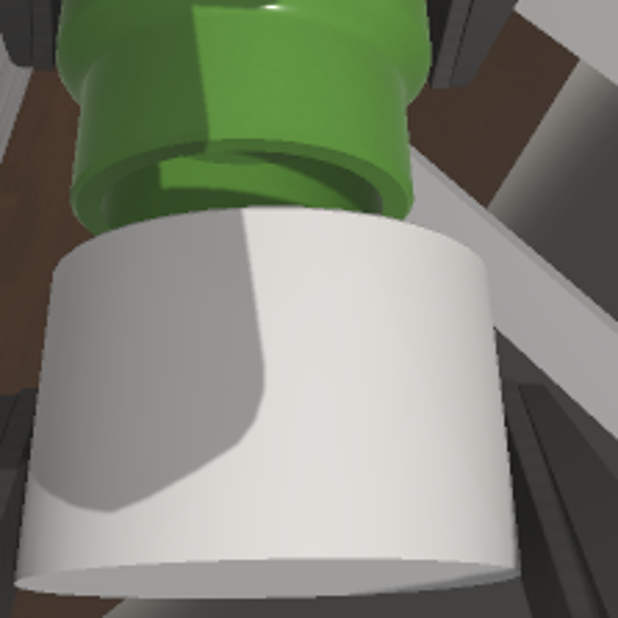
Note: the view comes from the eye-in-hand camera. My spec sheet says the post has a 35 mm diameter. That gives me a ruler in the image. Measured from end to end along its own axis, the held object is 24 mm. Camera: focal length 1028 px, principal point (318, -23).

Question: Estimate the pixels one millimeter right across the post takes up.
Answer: 9.8

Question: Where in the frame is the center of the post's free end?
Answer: (243, 213)

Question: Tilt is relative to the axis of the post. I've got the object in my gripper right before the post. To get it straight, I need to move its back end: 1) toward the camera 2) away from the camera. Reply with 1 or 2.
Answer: 1

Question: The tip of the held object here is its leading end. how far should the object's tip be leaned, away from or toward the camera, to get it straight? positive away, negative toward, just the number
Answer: +2°

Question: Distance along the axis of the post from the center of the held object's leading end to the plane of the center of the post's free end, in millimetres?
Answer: 9 mm

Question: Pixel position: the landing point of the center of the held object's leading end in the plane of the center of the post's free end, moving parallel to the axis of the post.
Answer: (271, 192)

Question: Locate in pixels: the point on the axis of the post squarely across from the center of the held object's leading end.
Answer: (242, 303)

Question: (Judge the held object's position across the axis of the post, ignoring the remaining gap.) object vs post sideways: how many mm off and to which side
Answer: 3 mm, right

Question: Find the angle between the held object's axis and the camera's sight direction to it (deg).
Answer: 73

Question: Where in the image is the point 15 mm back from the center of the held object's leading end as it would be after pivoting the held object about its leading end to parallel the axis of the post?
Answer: (272, 460)

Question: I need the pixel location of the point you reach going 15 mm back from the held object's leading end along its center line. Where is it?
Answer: (271, 461)

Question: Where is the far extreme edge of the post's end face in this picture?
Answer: (245, 271)

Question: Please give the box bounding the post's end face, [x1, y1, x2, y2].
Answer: [77, 138, 406, 270]

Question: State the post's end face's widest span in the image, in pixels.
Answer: 330

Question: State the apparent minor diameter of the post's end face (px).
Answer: 132

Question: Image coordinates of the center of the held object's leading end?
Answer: (271, 285)

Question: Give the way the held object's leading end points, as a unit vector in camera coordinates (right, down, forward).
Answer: [-0.02, -0.83, 0.56]

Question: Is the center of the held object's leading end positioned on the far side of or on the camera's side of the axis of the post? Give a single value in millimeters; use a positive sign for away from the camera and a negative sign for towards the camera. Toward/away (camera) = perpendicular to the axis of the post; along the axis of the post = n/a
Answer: -5

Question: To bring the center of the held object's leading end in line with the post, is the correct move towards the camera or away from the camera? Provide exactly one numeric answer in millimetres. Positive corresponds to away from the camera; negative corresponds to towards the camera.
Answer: 5
